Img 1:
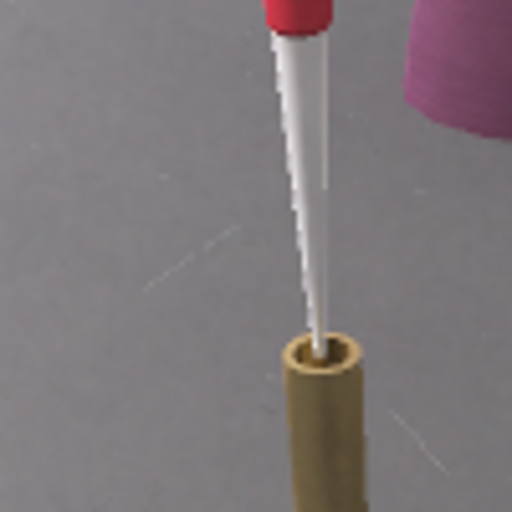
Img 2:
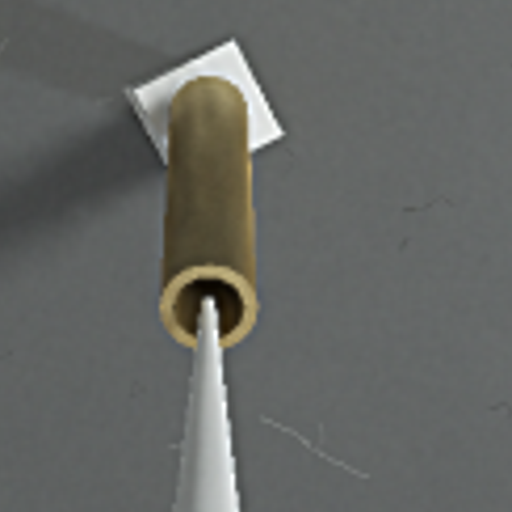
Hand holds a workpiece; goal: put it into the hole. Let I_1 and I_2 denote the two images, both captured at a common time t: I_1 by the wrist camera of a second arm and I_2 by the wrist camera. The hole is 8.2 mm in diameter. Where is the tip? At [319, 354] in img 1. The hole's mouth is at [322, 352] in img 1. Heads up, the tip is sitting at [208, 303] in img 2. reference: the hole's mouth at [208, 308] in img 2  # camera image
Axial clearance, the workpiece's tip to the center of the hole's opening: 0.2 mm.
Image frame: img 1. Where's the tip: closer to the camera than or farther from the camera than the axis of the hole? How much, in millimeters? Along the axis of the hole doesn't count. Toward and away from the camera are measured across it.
0.7 mm closer
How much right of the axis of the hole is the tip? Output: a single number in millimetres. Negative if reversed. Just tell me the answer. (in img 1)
-0.4
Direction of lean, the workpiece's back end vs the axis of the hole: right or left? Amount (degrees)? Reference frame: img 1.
0°
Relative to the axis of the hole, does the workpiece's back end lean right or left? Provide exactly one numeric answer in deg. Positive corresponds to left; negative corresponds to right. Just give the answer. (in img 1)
0
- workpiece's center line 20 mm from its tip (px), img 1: [312, 227]
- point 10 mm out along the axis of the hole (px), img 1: [318, 290]
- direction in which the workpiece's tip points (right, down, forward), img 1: [0.09, 0.86, 0.50]
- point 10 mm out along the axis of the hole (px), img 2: [208, 354]
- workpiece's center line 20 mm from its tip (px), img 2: [207, 396]
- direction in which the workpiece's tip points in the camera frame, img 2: [0.03, -0.55, 0.83]
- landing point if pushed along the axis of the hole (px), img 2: [208, 302]
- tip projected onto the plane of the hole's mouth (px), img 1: [319, 355]
